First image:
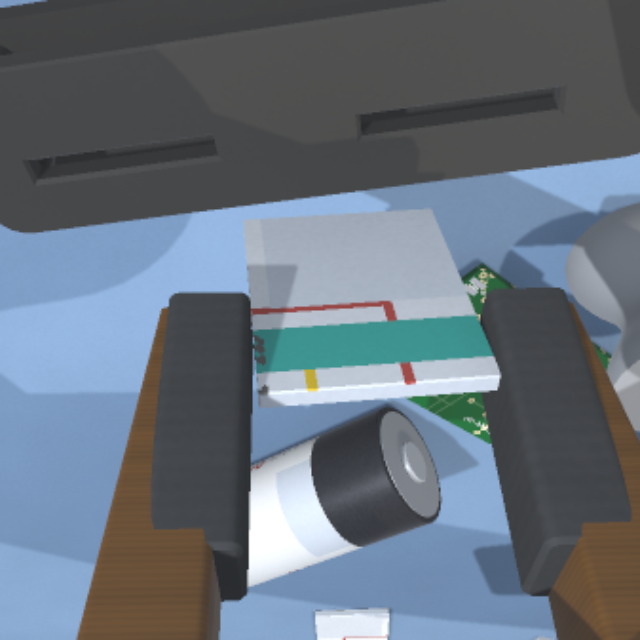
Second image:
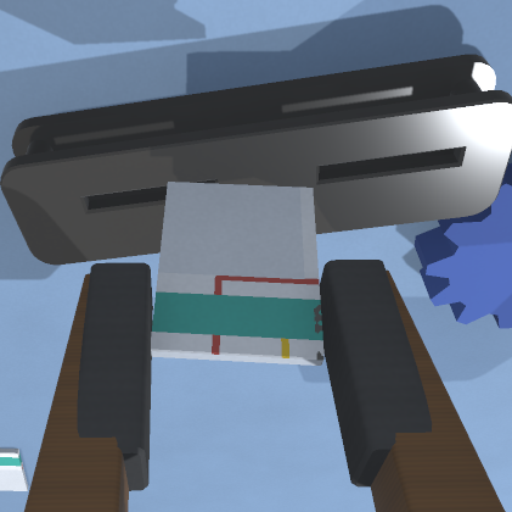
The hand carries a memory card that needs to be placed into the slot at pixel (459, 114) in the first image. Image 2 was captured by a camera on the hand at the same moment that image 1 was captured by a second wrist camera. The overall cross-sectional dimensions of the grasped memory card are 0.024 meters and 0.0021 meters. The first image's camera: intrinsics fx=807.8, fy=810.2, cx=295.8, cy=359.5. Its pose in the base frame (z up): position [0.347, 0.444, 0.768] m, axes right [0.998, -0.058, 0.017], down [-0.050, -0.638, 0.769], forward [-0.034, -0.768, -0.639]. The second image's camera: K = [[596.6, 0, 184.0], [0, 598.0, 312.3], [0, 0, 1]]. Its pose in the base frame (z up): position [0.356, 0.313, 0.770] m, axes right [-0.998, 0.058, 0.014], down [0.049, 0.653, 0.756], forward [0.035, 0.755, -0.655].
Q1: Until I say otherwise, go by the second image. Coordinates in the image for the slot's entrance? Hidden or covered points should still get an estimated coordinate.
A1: (149, 196)

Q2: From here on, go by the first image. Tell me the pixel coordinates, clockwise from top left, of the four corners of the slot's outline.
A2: (360, 117), (561, 89), (559, 111), (362, 138)

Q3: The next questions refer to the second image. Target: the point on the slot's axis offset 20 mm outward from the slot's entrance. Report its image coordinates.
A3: (147, 272)

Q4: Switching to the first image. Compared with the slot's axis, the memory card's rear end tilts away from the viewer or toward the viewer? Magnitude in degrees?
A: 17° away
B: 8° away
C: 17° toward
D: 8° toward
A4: D

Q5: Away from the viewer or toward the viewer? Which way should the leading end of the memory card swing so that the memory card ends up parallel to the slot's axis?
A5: Toward

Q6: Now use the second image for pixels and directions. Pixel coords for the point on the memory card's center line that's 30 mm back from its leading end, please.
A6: (236, 345)

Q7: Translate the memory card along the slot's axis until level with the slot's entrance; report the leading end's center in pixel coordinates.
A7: (235, 155)

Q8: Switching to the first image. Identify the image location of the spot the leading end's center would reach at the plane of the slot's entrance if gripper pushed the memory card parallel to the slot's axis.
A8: (334, 174)

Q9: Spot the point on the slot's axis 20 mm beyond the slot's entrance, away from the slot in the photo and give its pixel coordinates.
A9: (486, 218)

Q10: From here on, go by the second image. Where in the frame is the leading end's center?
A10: (239, 188)

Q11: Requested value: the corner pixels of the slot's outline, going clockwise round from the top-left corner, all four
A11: (83, 198), (214, 181), (216, 195), (87, 211)

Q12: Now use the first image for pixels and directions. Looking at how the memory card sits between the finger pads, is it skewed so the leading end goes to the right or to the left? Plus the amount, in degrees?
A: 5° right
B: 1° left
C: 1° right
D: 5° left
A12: D

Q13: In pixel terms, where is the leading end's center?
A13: (337, 220)

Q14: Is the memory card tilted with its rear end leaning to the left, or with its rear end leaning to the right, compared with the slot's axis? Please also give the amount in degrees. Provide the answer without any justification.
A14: Right, 6°

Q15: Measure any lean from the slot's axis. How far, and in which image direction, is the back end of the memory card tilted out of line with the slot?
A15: 6° to the right

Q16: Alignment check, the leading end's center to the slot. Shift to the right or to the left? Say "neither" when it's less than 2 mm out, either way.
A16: Right

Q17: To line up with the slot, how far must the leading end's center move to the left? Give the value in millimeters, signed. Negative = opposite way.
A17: -17

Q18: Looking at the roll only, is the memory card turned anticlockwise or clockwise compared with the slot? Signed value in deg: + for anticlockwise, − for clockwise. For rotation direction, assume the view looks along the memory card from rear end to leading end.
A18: -8

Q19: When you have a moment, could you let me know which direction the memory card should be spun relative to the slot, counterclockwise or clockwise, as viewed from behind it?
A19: Counterclockwise

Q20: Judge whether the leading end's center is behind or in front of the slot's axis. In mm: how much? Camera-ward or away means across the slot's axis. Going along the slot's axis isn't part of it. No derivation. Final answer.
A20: Behind, 5 mm

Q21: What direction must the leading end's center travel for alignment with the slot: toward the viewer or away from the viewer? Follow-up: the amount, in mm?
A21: Toward, 5 mm

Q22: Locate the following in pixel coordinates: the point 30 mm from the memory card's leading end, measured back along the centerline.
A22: (377, 379)

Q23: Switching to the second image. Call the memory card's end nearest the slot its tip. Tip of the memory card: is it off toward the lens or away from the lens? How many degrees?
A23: Toward the lens, 9°

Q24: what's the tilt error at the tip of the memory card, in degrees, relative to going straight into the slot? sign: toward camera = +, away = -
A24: +9°
